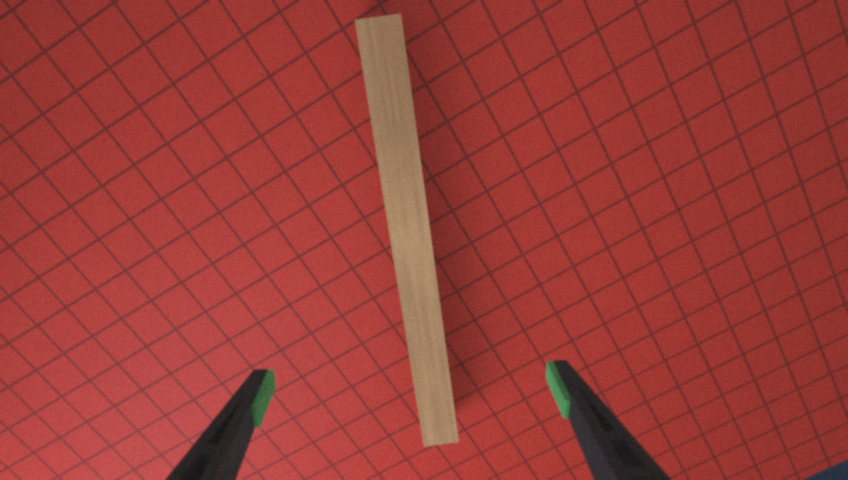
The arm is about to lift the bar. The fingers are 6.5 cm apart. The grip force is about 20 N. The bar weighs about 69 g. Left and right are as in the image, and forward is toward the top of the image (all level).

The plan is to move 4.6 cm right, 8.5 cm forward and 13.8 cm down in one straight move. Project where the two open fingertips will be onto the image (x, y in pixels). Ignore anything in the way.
(436, 25) and (584, 23)

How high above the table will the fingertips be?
2.4 cm

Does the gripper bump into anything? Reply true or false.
false

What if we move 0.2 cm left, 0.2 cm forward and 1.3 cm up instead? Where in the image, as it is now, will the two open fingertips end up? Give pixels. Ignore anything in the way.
(250, 402) and (551, 393)

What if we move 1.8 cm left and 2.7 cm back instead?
(213, 471) and (468, 462)
